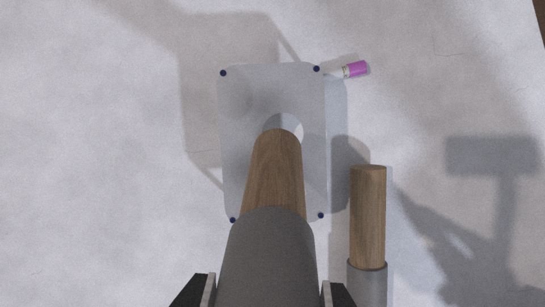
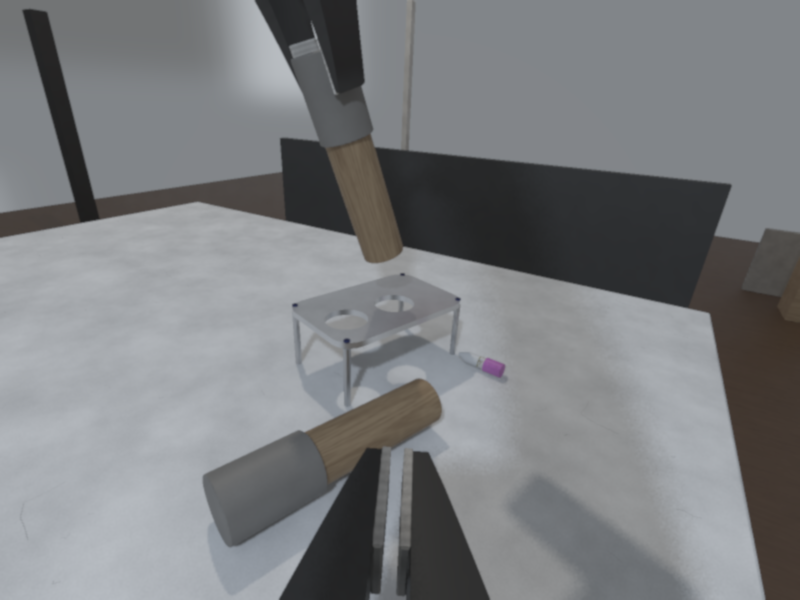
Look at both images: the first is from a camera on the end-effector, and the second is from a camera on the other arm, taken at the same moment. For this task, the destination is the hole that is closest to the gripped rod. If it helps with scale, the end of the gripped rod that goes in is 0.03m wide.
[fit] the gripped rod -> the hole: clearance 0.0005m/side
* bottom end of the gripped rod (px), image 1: (277, 150)
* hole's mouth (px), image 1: (282, 133)
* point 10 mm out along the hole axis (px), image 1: (283, 135)
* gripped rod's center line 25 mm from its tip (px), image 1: (276, 170)
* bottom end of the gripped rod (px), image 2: (383, 252)
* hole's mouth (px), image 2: (394, 303)
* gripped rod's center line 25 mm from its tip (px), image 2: (373, 222)
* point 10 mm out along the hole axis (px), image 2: (394, 291)
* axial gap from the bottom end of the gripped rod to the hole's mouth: 40.9 mm
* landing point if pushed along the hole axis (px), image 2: (382, 302)
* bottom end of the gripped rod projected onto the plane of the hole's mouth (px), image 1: (275, 143)
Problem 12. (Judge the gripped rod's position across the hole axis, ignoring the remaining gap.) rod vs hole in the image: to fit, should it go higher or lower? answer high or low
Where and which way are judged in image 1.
high
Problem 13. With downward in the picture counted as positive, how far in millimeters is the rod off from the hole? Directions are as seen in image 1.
+7.4 mm
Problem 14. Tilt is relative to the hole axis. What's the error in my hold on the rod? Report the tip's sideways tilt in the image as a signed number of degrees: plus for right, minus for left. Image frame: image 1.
4°
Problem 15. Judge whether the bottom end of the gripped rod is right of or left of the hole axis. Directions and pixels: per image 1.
left
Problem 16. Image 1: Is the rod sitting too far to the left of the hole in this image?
Yes
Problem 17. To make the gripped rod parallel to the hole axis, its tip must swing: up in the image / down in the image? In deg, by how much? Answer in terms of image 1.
19 degrees down
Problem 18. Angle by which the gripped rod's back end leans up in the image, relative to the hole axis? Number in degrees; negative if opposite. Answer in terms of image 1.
-19
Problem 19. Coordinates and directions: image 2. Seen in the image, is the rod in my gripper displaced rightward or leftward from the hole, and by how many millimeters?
Leftward, 9.2 mm
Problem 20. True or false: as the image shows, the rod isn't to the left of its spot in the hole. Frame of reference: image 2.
False
